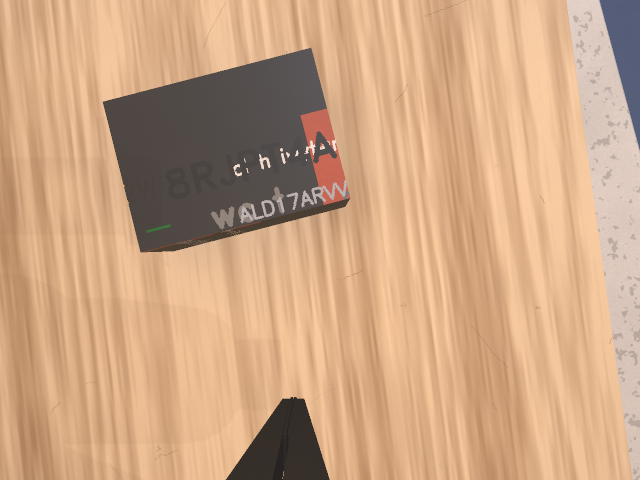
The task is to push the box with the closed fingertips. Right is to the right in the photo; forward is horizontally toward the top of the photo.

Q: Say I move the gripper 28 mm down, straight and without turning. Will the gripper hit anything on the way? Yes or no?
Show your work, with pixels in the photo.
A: Path of the gripper's tip: (293, 412) to (298, 383)
Height above the table: 20 mm to -8 mm
After 21 mm, a finger hits the table at (298, 377).
Answer: Yes

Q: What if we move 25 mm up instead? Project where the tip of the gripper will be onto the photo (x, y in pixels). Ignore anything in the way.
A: (287, 450)

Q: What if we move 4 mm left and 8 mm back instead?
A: (282, 434)
